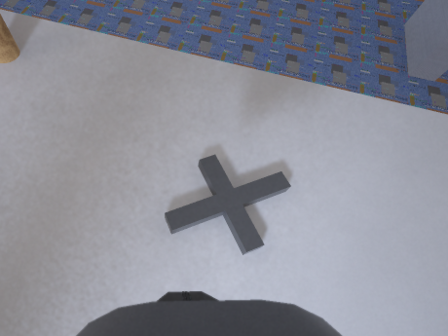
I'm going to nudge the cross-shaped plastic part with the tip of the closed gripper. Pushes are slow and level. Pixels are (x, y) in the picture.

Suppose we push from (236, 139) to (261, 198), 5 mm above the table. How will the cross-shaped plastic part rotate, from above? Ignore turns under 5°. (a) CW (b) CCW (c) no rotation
a
